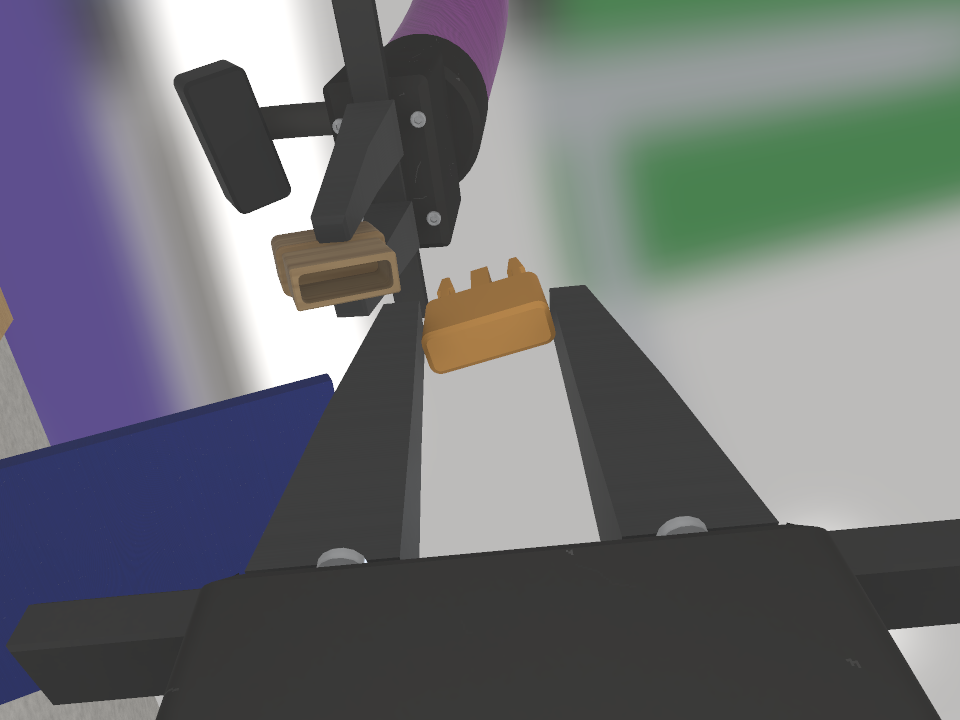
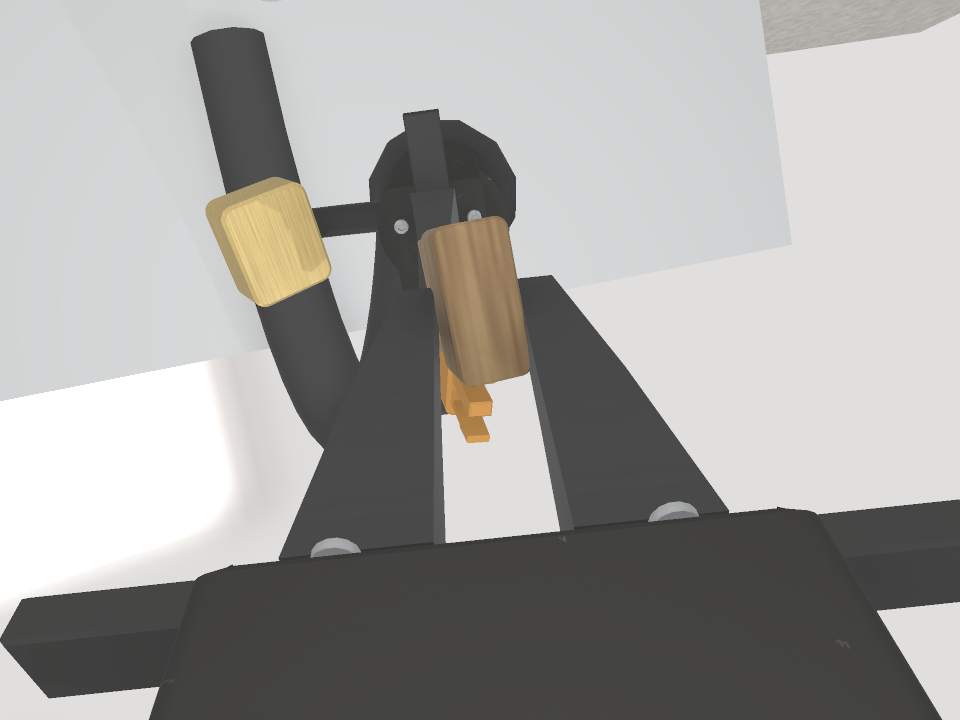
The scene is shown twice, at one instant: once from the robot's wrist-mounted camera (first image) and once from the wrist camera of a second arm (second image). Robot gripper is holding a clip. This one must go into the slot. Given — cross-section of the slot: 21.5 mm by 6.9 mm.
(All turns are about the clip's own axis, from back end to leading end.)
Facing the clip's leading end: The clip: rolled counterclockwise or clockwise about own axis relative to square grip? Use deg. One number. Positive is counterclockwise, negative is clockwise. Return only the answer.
-12
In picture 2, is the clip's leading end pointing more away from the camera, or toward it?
Toward
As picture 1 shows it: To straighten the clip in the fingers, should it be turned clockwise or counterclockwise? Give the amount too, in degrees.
Clockwise, 12°
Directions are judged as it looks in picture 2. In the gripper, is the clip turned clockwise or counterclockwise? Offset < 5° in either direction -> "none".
Clockwise
